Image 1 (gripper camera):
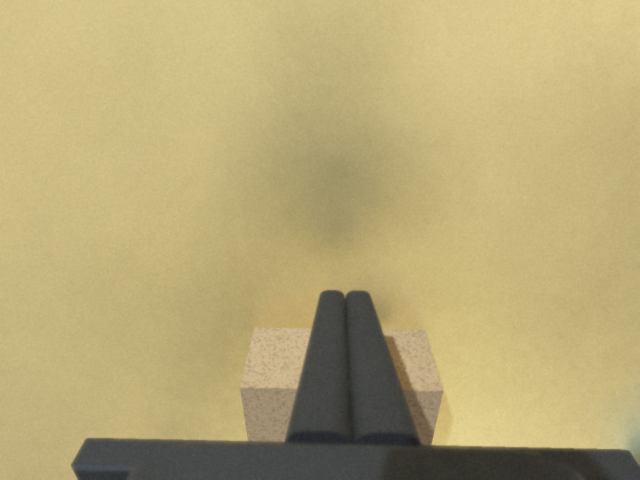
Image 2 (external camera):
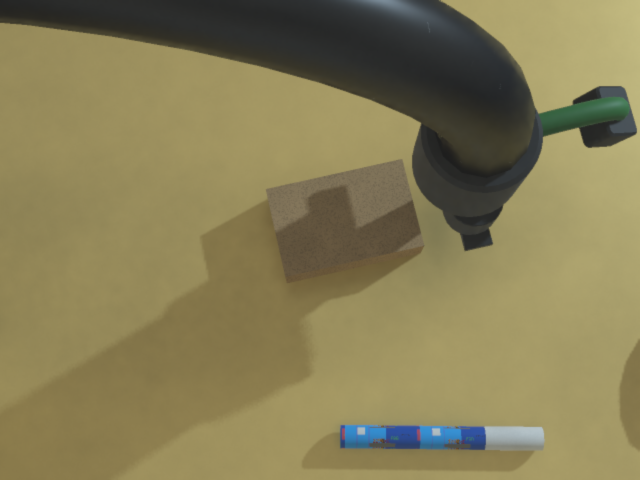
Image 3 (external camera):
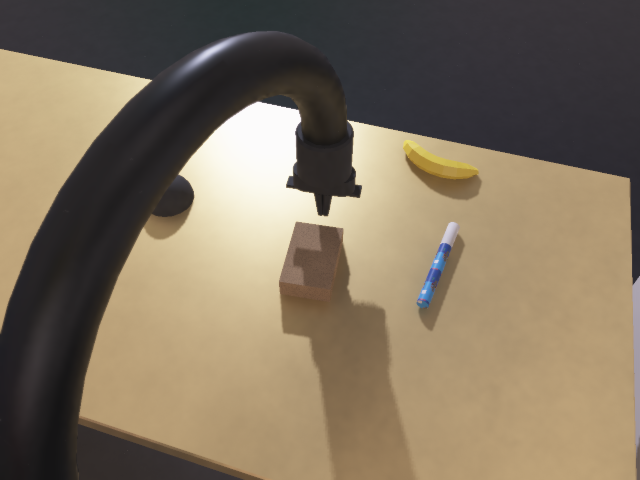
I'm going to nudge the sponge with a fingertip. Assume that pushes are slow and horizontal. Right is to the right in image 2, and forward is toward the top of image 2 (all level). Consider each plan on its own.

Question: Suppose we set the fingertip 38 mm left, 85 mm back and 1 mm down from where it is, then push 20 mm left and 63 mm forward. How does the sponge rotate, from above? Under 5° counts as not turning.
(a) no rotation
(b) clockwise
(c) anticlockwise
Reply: c

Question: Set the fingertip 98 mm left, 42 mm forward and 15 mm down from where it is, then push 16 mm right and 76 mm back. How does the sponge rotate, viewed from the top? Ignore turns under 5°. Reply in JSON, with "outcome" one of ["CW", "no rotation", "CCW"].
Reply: {"outcome": "CCW"}

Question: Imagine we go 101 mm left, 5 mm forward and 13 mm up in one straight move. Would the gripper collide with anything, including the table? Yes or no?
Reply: Yes

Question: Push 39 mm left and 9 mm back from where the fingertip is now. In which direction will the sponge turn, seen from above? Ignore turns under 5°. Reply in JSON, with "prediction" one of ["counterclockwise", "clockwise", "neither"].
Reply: {"prediction": "neither"}

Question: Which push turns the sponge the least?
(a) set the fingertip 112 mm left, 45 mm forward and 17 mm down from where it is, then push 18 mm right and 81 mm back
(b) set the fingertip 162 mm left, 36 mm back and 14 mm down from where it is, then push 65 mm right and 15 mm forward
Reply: (b)

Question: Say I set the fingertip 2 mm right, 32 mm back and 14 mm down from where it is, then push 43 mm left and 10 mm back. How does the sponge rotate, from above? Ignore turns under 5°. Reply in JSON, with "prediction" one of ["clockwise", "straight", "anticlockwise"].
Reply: {"prediction": "clockwise"}

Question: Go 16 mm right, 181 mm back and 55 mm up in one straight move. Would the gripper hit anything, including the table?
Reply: No.

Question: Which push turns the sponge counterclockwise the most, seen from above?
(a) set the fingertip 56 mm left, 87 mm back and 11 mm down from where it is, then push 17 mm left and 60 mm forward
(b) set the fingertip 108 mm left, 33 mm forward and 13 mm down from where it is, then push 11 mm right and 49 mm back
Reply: (b)

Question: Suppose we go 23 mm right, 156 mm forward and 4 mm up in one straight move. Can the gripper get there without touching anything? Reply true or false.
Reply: true

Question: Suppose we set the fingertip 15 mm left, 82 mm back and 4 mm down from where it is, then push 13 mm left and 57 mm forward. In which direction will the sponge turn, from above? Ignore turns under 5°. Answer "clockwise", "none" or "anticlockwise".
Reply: anticlockwise

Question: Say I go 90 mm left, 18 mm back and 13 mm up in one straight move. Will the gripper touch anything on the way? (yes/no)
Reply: yes

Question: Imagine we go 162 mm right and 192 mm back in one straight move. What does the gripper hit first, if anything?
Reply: Nothing
